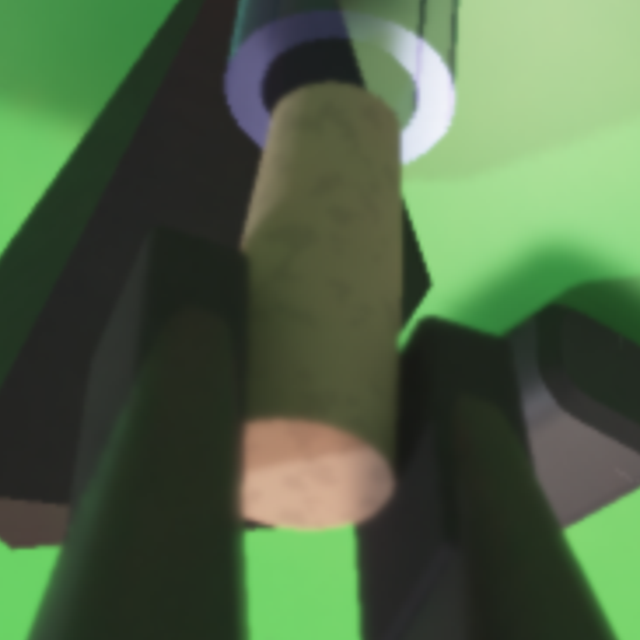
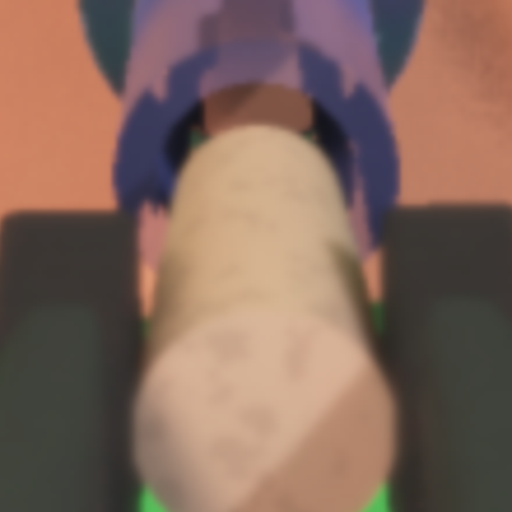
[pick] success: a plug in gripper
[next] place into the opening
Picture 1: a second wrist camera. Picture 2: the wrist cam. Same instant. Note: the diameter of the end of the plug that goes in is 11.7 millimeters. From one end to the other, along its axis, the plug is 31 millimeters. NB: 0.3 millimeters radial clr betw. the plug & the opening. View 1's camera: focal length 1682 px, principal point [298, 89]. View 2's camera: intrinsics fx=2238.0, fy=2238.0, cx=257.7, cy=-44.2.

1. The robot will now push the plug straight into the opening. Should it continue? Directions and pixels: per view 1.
Yes. It's lined up and straight, so guide it straight in.
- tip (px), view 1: [336, 129]
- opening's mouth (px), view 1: [339, 95]
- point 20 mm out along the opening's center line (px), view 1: [315, 296]
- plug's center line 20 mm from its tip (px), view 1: [311, 340]
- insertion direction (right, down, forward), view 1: [0.10, -0.70, 0.71]
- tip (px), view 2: [257, 204]
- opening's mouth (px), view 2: [256, 177]
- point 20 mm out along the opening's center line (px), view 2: [260, 304]
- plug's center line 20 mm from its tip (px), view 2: [261, 339]
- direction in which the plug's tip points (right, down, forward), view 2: [-0.01, -0.24, 0.97]
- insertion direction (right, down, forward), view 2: [-0.01, -0.24, 0.97]
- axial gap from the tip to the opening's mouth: 4 mm
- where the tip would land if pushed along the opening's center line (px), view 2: [257, 181]
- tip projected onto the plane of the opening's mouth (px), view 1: [340, 93]
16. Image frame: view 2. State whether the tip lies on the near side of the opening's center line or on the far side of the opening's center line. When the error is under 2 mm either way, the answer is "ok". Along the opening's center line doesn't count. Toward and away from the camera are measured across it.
ok
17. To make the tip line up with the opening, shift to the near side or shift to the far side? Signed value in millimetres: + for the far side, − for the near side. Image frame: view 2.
0
